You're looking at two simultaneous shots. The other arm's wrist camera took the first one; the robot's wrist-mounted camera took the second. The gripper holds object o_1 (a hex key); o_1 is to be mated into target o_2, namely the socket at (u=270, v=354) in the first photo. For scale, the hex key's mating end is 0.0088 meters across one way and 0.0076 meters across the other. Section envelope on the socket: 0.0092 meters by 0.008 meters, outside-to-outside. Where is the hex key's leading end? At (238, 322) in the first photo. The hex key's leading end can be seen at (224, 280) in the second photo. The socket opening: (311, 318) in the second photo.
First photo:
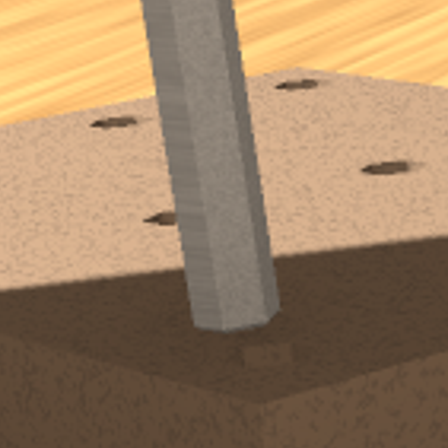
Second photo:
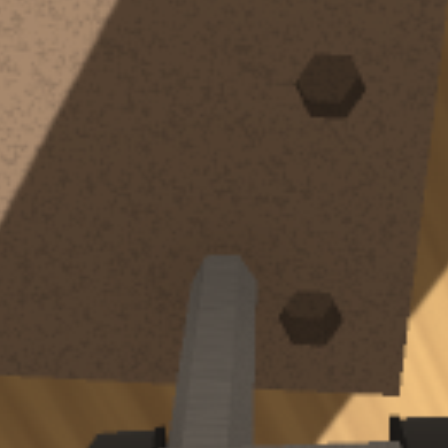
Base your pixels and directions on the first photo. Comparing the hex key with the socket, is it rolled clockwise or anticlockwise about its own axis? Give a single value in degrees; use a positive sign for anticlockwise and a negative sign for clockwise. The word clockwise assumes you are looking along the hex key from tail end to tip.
6
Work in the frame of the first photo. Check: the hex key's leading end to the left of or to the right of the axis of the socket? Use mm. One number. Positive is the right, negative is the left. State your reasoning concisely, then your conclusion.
Tip at (238, 322), socket at (270, 354)
Gap along the axis ≈ 0.3 mm
Pushed straight in, it lands at (238, 325)
Its miss has a component of 28.6 px to the left
Scale that way ≈ 10.33 px/mm
Offset = 28.6 / 10.33 = 2.8 mm
=> -2.8
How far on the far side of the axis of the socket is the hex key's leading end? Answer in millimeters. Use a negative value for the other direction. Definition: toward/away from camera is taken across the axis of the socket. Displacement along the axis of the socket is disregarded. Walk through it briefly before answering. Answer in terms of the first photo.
The first photo: tip at (238, 322), socket at (270, 354)
The second photo: tip at (224, 280), socket at (311, 318)
Let g be the gap along the axis, d the offset away from the first photo's camera, and s the offset to the right in the first photo
s ≈ -2.8 mm
In the first photo it looks 3.6 mm out along the axis: 0.97 g + 0.25 d = 3.6
In the second photo it looks -6.7 mm out along the axis: 0.37 g - 0.66 d - 0.65 s = -6.7
Solving: g = 0.3 mm, d = 13.1 mm
=> 13.1
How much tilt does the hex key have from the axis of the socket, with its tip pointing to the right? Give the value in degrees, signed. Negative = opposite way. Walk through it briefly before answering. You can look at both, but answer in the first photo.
Tip at (238, 322)
30 mm back along its center line: (190, 24)
If it were straight, that would be at (205, 22)
The difference has a component of 14.9 px to the left
At about 10.46 px/mm, that's 14.9 / 10.46 = 1.4 mm
Its tail end leans asin(1.4 / 30) = 3° that way, so its tip points to the right
=> 3
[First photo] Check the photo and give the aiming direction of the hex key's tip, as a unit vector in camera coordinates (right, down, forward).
[0.11, 0.94, 0.32]
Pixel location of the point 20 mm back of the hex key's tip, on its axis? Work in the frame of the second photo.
(218, 343)
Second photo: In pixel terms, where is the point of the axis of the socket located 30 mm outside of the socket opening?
(323, 412)
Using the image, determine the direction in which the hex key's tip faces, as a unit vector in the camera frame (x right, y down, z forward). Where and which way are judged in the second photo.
[-0.03, -0.48, 0.88]
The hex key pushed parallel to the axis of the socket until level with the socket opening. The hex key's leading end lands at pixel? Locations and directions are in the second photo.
(224, 279)
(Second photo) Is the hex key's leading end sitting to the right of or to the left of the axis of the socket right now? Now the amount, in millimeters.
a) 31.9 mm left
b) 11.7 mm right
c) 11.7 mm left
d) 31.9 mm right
c
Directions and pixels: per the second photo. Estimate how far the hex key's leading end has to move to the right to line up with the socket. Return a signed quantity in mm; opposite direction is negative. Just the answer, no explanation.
11.7
